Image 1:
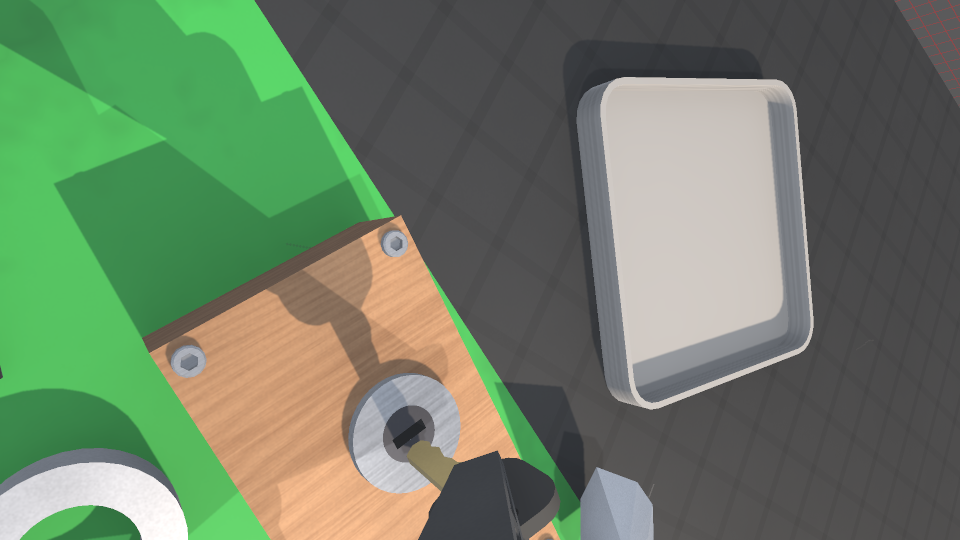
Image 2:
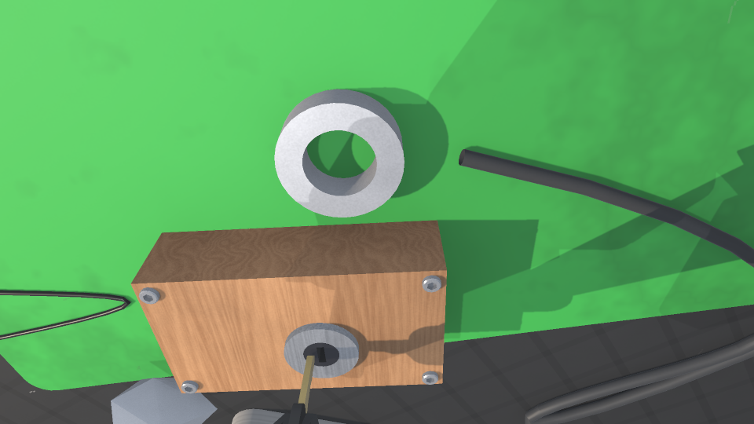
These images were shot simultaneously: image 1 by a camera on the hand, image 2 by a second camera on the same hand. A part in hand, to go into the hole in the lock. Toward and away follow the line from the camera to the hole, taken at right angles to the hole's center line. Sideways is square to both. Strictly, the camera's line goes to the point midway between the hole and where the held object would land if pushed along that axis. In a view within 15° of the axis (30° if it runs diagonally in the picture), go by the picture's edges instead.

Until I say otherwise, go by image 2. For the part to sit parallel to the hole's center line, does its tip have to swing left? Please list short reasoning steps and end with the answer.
Tip at [311, 357]
20 mm back along its center line: [304, 399]
If it were straight, that would be at [305, 402]
The difference has a component of 1.9 px left
At about 2.74 px/mm, that's 1.9 / 2.74 = 0.7 mm
Its rear end leans asin(0.7 / 20) = 2° that way, so its tip points right
So: Yes
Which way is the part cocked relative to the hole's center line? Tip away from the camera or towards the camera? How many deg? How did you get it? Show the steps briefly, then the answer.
Tip at [311, 357]
20 mm back along its center line: [304, 399]
If it were straight, that would be at [305, 402]
The difference has a component of 2.1 px towards the camera
At about 1.63 px/mm, that's 2.1 / 1.63 = 1.3 mm
Its rear end leans asin(1.3 / 20) = 4° that way, so its tip points away from the camera
So: Away, 4°
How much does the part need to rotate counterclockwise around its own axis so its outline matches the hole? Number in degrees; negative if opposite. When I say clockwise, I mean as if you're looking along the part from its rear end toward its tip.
4
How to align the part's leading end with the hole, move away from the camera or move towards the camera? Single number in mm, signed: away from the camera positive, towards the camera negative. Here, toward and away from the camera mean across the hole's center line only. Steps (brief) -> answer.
Image 2: tip at [311, 357], hole at [321, 354]
Image 1: tip at [418, 446], hole at [409, 433]
Let g be the gap along the axis, d the offset away from image 2's camera, and s the offset to the right in image 2
s ≈ -3.8 mm
In image 2 it looks 1.4 mm out along the axis: 0.78 g + 0.62 d + 0.01 s = 1.4
In image 1 it looks 1.8 mm across the axis (down is positive): -0.77 d - 0.64 s = 1.8
Solving: g = 1.2 mm, d = 0.8 mm
So: -0.8
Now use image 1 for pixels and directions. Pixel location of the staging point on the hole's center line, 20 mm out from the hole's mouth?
[446, 454]
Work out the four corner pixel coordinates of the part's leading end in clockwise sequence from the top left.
[412, 445], [420, 440], [424, 447], [415, 453]
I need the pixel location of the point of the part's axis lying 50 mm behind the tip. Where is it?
[523, 531]
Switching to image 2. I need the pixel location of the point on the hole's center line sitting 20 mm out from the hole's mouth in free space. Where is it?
[316, 398]
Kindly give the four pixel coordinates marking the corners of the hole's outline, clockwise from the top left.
[316, 347], [323, 347], [326, 362], [319, 362]
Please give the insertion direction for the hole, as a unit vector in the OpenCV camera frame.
[-0.01, -0.57, 0.82]
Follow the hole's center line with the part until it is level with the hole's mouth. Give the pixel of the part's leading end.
[311, 355]
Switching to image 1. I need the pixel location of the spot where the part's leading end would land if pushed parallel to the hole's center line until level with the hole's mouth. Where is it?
[416, 445]
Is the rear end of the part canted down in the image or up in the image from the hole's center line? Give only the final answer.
Down
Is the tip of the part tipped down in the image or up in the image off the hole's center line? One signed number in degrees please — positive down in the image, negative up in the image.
-4
